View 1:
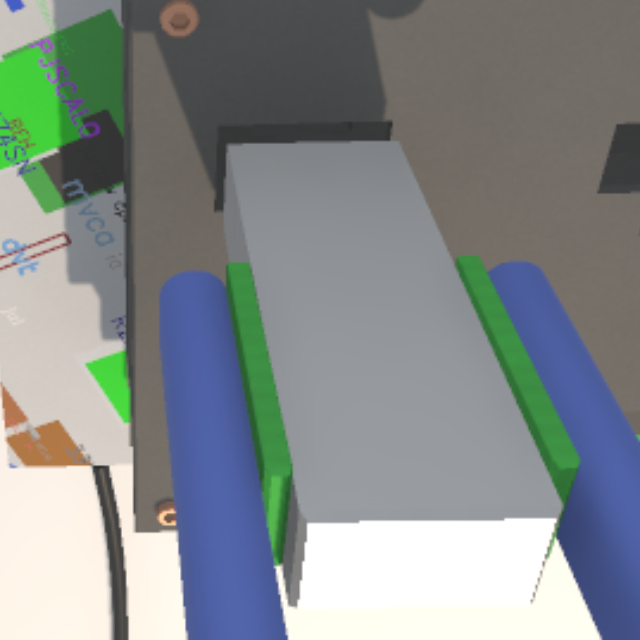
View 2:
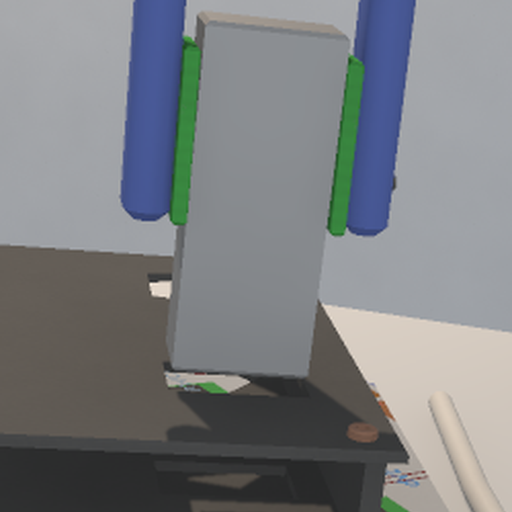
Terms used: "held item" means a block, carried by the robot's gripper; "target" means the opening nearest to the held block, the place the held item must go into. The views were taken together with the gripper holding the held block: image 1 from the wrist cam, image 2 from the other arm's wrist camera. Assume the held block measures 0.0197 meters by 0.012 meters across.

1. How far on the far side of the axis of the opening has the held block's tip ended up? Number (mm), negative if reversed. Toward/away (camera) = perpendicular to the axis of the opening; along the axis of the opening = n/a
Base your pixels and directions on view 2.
0

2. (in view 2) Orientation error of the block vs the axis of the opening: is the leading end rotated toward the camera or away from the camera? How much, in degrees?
away, 0.3°
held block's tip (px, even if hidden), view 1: (307, 180)
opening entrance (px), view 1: (301, 167)
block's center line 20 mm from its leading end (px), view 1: (342, 299)
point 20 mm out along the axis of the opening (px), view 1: (336, 282)
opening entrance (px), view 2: (235, 379)
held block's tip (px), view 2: (235, 362)
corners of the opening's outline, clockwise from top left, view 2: (162, 361), (297, 369), (310, 397), (168, 390)
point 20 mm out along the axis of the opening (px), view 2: (248, 248)
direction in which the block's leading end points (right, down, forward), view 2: [-0.13, 0.94, 0.33]
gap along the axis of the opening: 3 mm
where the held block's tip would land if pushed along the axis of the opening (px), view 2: (233, 379)
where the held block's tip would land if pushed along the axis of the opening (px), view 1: (303, 167)
